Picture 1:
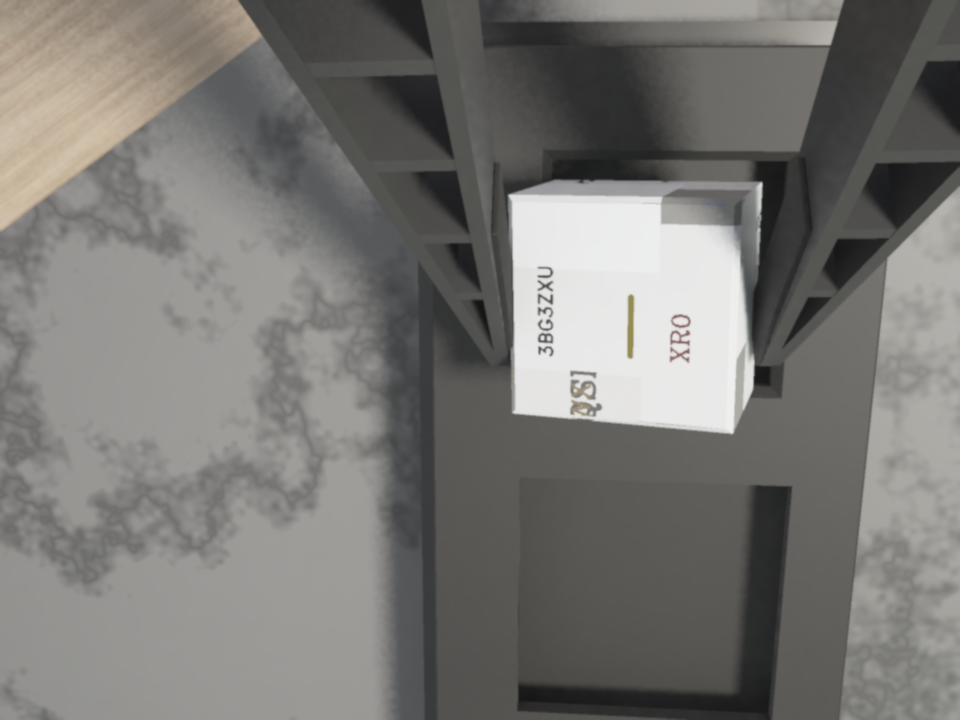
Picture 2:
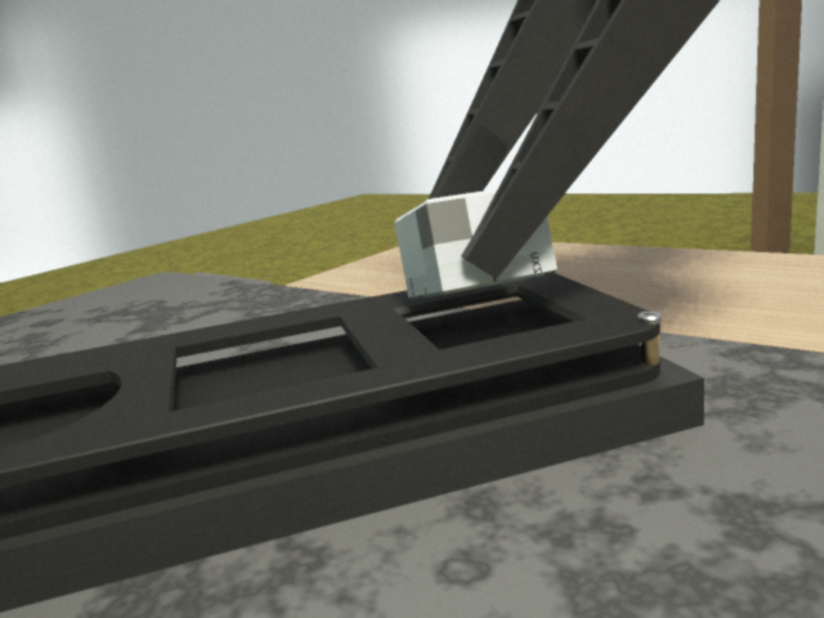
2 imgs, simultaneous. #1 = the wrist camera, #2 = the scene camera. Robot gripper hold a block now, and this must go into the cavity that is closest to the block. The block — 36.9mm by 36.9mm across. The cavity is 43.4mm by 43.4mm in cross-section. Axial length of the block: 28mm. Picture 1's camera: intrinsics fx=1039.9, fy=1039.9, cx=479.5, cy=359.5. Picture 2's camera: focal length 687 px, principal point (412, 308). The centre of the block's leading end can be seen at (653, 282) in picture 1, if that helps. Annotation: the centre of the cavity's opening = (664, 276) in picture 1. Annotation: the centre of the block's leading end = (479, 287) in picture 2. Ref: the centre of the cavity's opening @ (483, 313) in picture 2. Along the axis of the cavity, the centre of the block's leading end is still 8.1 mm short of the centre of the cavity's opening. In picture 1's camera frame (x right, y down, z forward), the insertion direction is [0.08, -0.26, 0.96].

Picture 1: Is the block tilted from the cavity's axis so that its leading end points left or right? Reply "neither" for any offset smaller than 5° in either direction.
right

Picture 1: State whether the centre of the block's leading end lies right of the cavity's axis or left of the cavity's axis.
left

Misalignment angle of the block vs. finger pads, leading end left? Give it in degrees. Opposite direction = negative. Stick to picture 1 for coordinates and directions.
-16

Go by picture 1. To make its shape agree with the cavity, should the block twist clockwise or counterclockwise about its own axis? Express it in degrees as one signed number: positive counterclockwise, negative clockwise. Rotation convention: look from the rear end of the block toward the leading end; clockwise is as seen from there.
-2
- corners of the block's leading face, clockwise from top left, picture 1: (561, 185), (756, 187), (747, 382), (562, 368)
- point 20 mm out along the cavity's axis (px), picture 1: (674, 298)
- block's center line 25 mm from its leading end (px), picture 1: (621, 310)
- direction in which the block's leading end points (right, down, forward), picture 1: [0.36, -0.25, 0.90]
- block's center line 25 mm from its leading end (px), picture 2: (464, 210)
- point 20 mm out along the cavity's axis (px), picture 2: (478, 252)
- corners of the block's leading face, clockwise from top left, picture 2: (412, 299), (506, 281), (553, 273), (445, 294)
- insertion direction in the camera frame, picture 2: [0.11, 0.95, 0.29]
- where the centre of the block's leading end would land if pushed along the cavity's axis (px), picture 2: (481, 311)
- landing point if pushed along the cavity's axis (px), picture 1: (650, 274)

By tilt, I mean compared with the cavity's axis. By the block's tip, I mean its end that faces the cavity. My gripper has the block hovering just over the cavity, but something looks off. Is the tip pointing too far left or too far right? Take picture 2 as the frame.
Too far right.

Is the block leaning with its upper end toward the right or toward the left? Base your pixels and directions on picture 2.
Its upper end is leaning toward the left.
